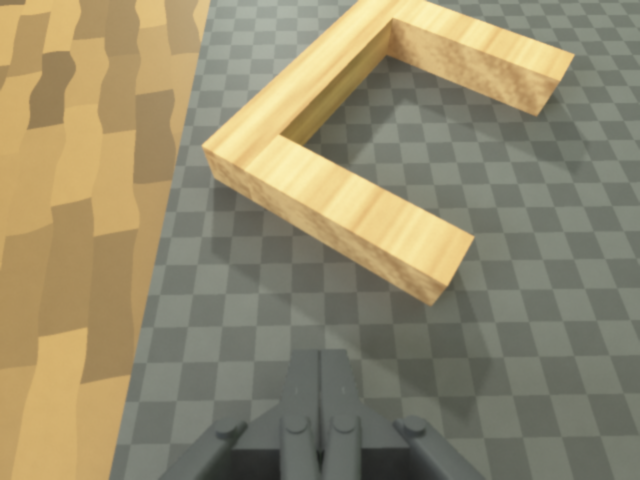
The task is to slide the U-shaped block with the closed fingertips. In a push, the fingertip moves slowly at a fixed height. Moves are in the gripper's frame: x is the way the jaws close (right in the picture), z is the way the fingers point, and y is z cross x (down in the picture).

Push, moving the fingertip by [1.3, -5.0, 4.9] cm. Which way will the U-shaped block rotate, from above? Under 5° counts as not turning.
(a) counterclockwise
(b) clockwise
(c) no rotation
c

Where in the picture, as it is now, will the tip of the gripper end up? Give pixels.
[352, 194]
